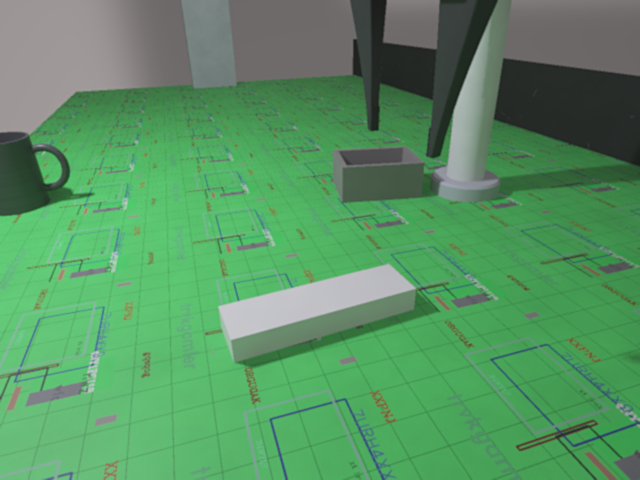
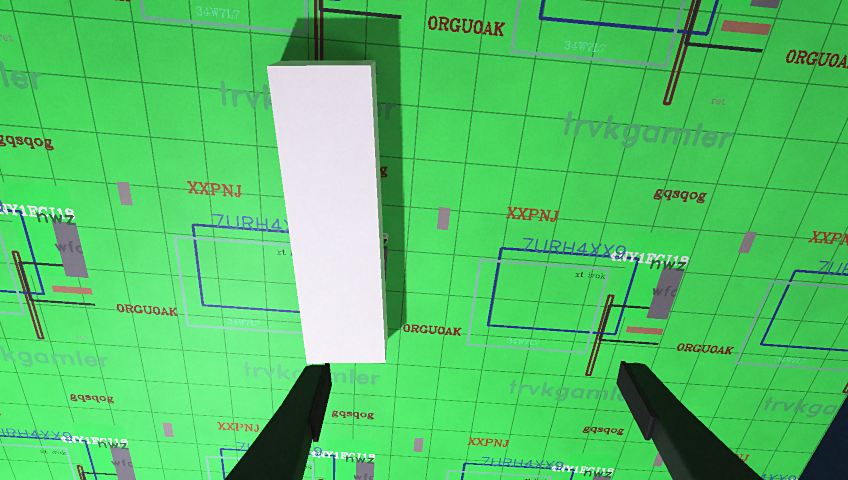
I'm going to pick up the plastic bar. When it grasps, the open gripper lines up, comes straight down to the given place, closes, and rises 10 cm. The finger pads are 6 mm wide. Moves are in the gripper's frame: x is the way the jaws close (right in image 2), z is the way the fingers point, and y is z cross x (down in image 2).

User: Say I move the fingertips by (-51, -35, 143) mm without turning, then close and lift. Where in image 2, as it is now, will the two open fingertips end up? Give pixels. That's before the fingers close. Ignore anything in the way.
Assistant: (260, 89) and (394, 88)

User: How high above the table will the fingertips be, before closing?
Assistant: 10 mm

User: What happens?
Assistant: It's held firmly, and lifts cleanly.
